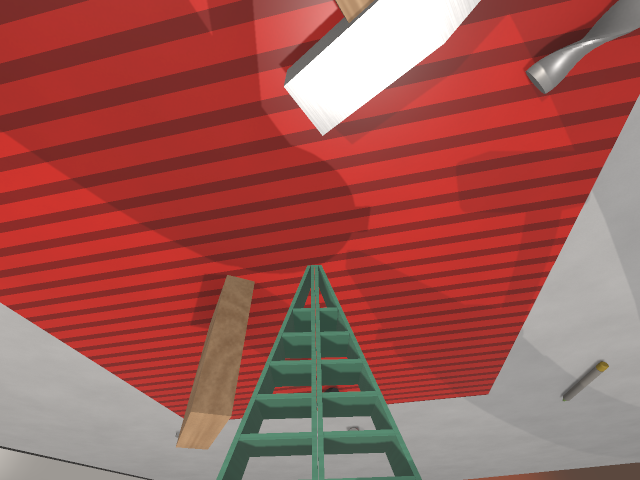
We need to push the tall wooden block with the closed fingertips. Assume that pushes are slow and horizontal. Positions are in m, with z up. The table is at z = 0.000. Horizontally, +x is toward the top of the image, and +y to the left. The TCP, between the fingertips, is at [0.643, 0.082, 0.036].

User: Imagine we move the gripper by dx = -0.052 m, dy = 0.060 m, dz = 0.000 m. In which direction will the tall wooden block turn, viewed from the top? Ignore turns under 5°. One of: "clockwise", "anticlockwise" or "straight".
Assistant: anticlockwise

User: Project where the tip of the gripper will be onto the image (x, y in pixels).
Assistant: [218, 332]

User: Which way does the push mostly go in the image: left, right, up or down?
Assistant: left

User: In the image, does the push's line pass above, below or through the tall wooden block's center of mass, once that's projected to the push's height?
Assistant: Above it

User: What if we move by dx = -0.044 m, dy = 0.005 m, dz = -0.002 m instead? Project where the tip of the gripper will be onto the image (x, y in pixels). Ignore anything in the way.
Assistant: [307, 321]
